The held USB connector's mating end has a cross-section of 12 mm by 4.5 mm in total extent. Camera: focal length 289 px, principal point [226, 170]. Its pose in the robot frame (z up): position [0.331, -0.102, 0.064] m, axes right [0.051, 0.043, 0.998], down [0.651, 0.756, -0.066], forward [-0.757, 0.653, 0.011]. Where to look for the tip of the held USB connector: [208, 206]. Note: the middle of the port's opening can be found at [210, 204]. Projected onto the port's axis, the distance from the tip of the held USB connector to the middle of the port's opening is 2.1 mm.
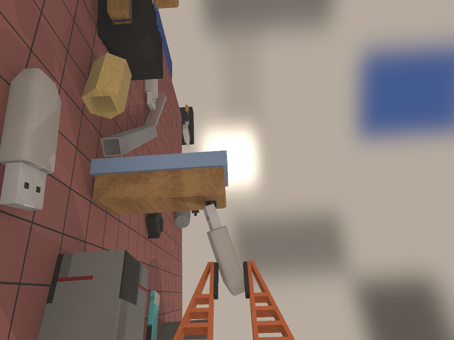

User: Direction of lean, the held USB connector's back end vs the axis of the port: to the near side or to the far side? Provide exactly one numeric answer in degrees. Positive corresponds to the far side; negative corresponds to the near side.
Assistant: 10.5
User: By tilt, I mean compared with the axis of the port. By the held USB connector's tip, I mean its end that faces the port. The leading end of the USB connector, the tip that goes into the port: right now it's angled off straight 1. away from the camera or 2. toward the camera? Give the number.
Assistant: 2
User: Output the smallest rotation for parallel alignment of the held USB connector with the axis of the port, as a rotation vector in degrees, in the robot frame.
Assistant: [-7, 14, -11]
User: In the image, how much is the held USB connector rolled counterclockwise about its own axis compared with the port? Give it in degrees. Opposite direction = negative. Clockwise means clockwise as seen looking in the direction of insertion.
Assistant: -9.6
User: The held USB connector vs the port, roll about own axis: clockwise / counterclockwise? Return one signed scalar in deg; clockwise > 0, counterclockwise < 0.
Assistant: 9.6
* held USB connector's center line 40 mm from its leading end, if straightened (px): [211, 291]
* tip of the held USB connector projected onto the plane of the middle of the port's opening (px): [207, 202]
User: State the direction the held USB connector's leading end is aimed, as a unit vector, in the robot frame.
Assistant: [-0.75, -0.61, -0.27]
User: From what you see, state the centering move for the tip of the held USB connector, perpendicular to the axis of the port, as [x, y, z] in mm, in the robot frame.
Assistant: [-1.9, 3.6, 1.1]
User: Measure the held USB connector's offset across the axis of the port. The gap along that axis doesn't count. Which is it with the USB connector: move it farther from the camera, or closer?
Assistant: Move it farther from the camera, 3.9 mm.
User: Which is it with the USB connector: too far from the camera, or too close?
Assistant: Too close to the camera, 3.9 mm.
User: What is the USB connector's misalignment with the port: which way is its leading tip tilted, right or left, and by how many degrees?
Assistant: Left, 16.4 degrees
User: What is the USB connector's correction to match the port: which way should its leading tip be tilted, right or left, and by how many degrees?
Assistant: Right, 16.4 degrees
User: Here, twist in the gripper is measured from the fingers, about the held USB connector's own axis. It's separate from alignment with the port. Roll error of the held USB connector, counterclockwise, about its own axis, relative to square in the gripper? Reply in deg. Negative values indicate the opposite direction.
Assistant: -11.6
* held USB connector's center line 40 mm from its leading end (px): [235, 284]
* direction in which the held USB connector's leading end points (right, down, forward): [-0.34, -0.93, 0.17]
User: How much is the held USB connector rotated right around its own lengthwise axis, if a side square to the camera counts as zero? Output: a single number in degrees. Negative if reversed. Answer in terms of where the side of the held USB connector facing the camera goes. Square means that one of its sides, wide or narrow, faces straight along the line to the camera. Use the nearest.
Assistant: 8.7
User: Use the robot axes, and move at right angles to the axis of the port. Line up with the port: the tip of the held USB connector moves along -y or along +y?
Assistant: +y
